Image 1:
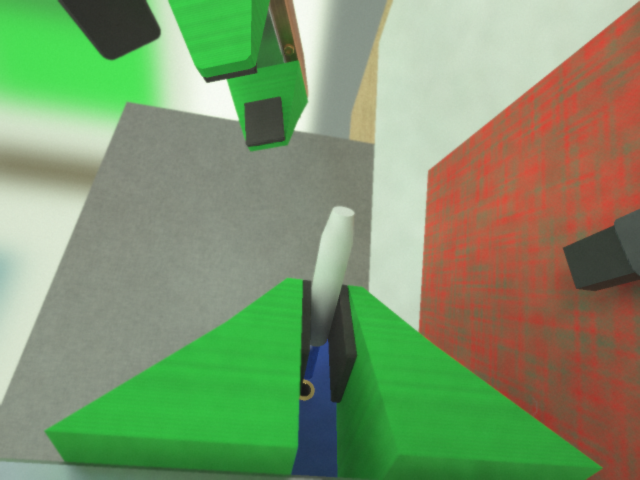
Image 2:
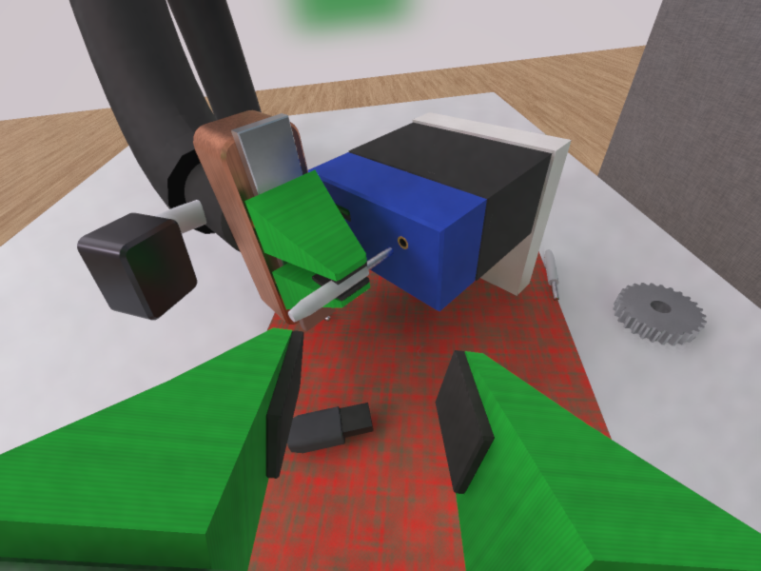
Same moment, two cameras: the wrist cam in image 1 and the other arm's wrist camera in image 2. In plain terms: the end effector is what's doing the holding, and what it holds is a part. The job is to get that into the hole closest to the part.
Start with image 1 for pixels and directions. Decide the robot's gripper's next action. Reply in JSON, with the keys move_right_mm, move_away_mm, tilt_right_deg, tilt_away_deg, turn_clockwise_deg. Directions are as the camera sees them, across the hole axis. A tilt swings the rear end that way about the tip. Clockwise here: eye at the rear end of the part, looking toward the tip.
{"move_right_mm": 0.2, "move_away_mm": 0.1, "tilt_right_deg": 0, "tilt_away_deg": 0, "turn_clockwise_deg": 0}
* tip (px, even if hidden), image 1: (306, 374)
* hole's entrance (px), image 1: (303, 389)
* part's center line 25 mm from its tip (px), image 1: (319, 318)
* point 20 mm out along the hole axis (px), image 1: (313, 349)
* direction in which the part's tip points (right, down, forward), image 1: [-0.16, 0.85, 0.50]
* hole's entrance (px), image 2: (402, 242)
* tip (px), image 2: (391, 250)
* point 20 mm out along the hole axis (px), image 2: (373, 262)
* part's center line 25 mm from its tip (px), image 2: (351, 276)
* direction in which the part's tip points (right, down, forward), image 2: [0.72, -0.52, 0.46]
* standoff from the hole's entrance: 8.1 mm
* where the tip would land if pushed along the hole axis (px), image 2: (402, 242)
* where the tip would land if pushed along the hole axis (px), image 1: (303, 389)
